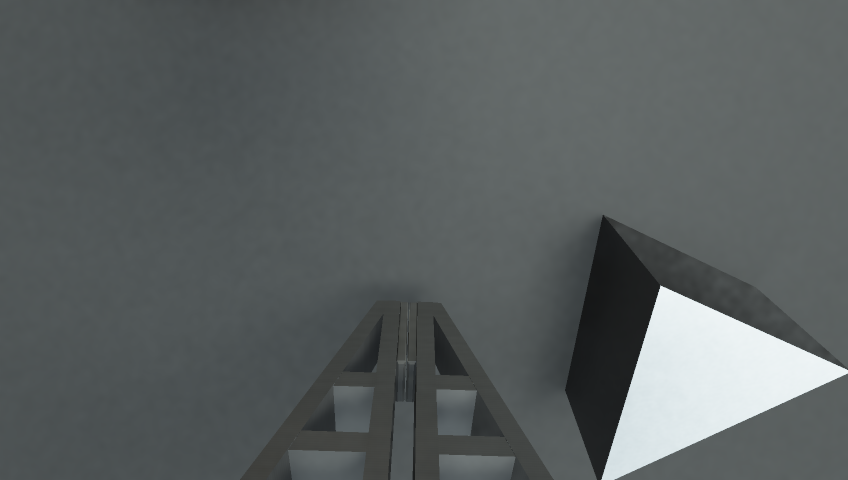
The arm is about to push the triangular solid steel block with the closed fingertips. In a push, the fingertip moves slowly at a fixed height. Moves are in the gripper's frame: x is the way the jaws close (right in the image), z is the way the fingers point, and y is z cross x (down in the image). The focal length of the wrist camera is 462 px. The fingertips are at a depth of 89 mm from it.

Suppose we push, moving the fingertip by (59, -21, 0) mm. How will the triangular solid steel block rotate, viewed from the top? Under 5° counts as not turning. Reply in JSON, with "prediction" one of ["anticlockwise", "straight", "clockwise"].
{"prediction": "clockwise"}

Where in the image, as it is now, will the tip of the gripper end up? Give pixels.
(747, 239)

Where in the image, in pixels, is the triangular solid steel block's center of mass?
(665, 342)
